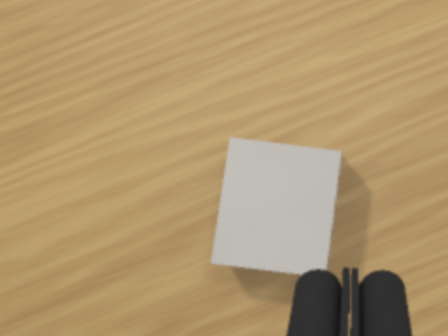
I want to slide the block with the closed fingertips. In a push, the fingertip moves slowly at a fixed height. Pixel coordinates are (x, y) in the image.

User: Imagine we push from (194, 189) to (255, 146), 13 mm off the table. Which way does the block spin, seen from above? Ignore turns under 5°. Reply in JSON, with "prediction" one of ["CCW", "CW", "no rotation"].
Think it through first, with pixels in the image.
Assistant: In the image, it goes mostly right.
The center of mass is at (280, 206).
The push's line passes above the center of mass.
Pushing right, above the center of mass, turns it clockwise.
Answer: {"prediction": "CW"}
